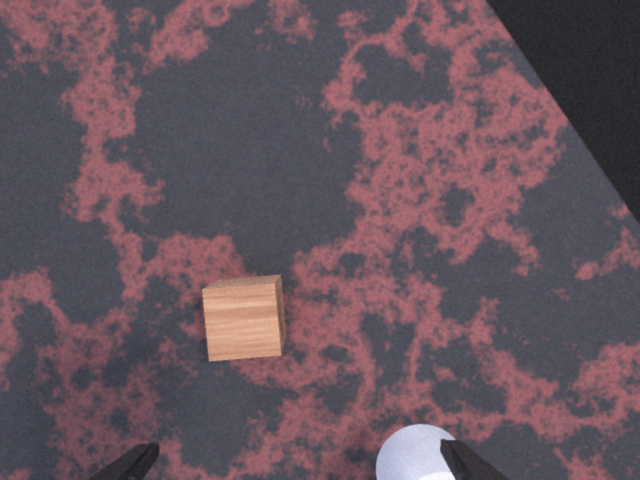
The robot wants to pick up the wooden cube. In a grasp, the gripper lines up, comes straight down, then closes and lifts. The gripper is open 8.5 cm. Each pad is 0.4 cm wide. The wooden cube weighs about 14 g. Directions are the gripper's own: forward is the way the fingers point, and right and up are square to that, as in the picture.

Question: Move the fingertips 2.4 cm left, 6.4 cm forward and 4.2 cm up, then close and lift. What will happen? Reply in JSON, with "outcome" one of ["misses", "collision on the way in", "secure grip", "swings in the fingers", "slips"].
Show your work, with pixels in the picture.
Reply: Open fingertips: (155, 283) and (346, 281)
Their height above the table: 0.4 cm
Way in: clear.
The fingers overlap it by 2.4 cm from their tips.
Width at the pads: 2.7 cm
Once gripped, the pads press on it head-on.
Weight: about 14 g
Center of mass: (247, 314), 1.3 cm horizontally from the middle of where it's gripped
The pads can hold that.
Answer: {"outcome": "secure grip"}

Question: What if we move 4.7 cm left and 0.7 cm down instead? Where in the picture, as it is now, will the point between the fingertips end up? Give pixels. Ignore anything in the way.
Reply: (146, 469)

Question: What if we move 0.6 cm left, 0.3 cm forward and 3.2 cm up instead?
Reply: (278, 341)

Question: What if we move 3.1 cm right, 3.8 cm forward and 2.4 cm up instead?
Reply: (383, 335)

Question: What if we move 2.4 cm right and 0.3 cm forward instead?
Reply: (378, 440)

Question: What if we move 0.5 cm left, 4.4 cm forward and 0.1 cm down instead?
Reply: (292, 394)

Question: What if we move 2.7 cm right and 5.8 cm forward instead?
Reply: (368, 378)
